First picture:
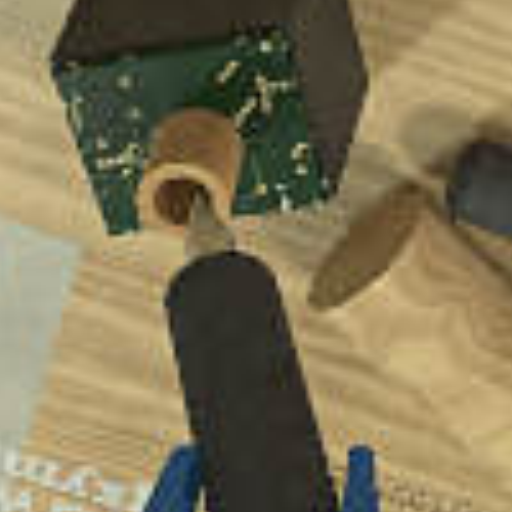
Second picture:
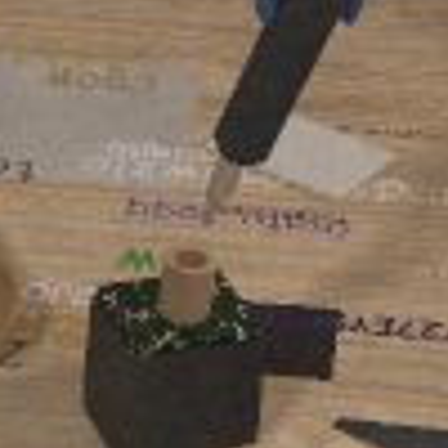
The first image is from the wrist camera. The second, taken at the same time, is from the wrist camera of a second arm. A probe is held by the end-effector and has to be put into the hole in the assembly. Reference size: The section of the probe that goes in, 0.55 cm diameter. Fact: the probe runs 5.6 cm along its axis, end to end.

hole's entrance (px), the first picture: (183, 202)
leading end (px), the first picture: (197, 197)
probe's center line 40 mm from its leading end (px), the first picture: (257, 444)
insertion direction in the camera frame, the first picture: [0.00, -0.52, 0.86]
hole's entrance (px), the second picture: (190, 258)
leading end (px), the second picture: (203, 221)
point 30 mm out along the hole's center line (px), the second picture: (211, 119)
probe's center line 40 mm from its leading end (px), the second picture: (291, 40)
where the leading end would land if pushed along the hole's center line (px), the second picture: (199, 246)
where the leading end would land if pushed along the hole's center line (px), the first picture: (205, 170)

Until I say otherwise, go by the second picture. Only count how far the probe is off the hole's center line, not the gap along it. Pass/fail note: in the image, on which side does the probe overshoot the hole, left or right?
Right

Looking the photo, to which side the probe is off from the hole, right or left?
Right

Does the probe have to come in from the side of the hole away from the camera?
Yes

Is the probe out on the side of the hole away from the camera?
Yes

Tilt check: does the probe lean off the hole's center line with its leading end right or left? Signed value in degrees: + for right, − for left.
-16

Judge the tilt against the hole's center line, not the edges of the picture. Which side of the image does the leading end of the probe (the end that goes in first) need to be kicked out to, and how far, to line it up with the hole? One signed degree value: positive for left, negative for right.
-16°

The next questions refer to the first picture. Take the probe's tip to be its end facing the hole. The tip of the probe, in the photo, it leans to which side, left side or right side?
left

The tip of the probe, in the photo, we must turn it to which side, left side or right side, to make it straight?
right

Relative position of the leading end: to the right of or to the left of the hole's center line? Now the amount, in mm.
right, 1.4 mm

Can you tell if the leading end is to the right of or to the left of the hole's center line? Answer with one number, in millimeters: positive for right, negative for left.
1.4
